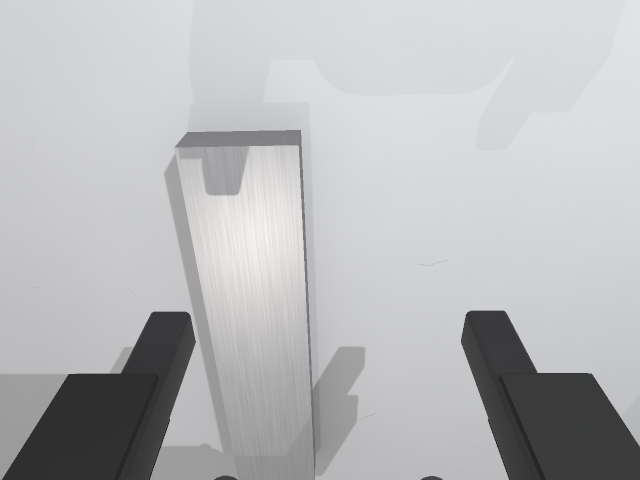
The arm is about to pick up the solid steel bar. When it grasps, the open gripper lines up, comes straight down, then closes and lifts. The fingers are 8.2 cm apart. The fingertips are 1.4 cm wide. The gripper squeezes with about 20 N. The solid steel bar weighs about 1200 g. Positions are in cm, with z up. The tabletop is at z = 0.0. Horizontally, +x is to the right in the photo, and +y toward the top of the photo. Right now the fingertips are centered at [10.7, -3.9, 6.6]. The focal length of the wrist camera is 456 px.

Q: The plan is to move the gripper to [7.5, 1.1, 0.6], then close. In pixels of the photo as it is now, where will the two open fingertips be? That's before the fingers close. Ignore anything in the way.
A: [127, 111] and [353, 109]

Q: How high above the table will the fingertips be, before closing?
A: 0.6 cm

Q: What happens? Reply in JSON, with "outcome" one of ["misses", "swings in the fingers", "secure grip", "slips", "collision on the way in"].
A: {"outcome": "misses"}
